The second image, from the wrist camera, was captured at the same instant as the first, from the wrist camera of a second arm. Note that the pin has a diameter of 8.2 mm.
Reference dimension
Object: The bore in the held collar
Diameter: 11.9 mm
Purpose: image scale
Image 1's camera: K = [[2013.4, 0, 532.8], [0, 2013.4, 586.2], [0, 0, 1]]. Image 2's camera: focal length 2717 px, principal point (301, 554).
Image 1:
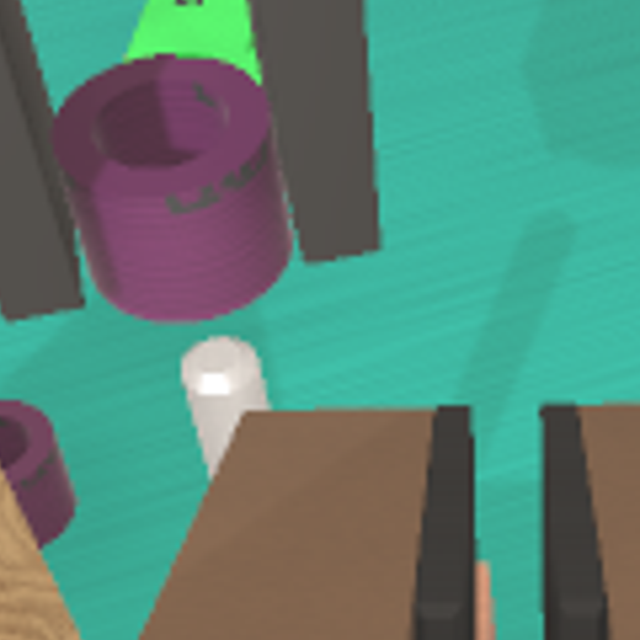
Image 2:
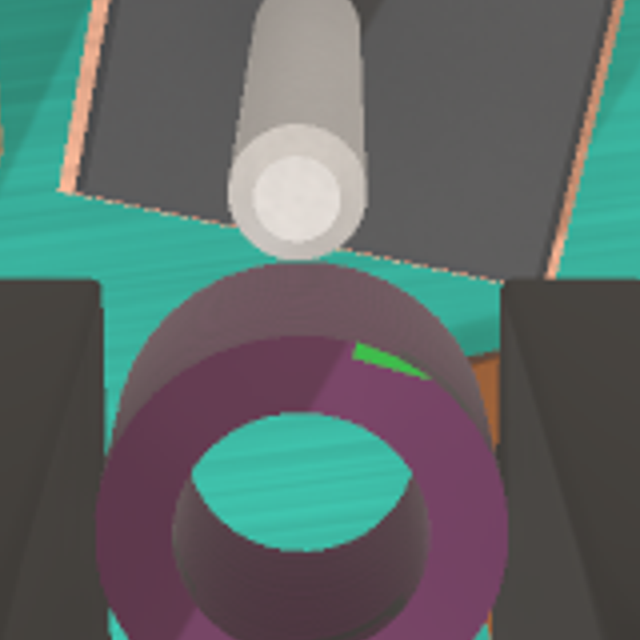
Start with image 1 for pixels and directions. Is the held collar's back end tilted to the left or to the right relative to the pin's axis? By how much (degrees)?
1 degree right

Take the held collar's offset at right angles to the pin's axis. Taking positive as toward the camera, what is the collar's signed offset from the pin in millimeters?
+7.4 mm

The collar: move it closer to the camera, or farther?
Farther

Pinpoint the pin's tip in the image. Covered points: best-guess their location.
(216, 355)

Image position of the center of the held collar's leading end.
(191, 251)

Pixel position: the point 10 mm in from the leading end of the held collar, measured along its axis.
(171, 169)

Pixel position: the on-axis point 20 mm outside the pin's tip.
(180, 216)

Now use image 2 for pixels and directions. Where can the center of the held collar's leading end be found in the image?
(301, 441)

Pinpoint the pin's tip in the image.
(297, 199)

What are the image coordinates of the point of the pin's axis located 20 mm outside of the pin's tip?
(291, 290)

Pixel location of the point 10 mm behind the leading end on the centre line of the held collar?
(301, 502)

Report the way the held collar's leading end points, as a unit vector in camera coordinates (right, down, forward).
[0.00, -0.33, 0.94]

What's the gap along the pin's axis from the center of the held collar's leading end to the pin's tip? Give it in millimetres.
22.3 mm

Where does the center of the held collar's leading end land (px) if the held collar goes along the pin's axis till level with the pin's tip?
(306, 322)

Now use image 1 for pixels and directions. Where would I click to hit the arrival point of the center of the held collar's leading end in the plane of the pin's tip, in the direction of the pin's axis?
(231, 407)
